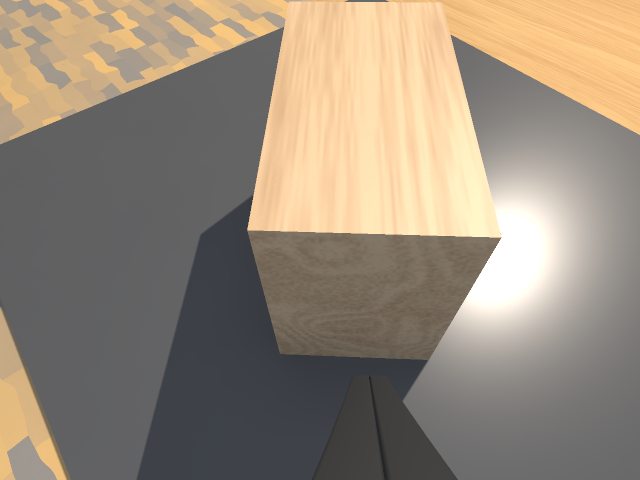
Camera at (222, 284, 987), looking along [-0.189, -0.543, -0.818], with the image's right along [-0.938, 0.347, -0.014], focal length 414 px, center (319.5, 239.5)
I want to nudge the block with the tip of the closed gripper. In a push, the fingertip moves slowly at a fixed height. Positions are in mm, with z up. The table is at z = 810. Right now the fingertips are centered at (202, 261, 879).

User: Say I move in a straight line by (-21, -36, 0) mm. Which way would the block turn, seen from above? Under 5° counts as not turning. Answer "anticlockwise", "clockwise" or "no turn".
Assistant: no turn
